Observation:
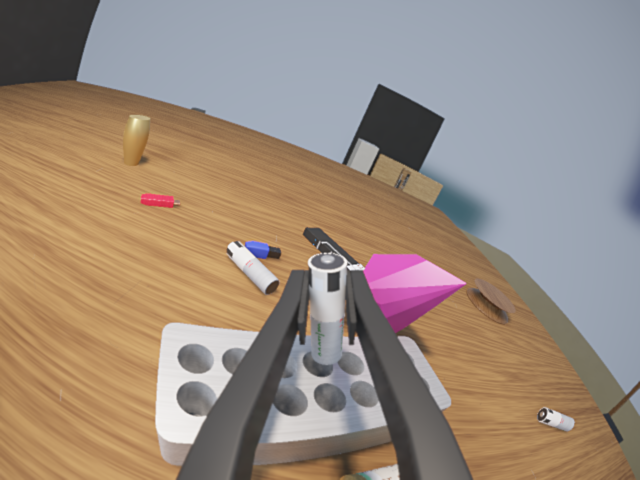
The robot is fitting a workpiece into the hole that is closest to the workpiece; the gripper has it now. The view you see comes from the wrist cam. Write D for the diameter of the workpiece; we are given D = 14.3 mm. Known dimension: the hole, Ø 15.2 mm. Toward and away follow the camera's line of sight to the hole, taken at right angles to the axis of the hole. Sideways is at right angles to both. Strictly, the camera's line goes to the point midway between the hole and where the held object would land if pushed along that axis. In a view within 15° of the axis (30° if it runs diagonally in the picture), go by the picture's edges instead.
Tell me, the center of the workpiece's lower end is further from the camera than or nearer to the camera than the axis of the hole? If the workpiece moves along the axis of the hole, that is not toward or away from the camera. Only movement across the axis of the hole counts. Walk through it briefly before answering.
Lower end at (326, 354), hole at (318, 364)
Gap along the axis ≈ 2.7 mm
Pushed straight in, it lands at (324, 357)
Its miss has a component of 9.2 px further from the camera
Scale that way ≈ 1.5 px/mm
Offset = 9.2 / 1.5 = 6.1 mm
Final answer: Further

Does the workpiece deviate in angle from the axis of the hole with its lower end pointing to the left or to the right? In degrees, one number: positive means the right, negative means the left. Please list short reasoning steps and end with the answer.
Lower end at (326, 354)
50 mm back along its center line: (327, 261)
If it were straight, that would be at (378, 271)
The difference has a component of 48.3 px to the left
At about 2.66 px/mm, that's 48.3 / 2.66 = 18.2 mm
Its upper end leans asin(18.2 / 50) = 21° that way, so its lower end points to the right
Final answer: 21
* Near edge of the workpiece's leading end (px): (320, 364)
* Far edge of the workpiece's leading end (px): (332, 344)
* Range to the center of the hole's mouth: 13.5 cm
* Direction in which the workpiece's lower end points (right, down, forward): [0.00, 0.90, 0.43]
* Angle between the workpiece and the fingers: 90°
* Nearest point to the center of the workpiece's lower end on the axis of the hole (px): (320, 360)
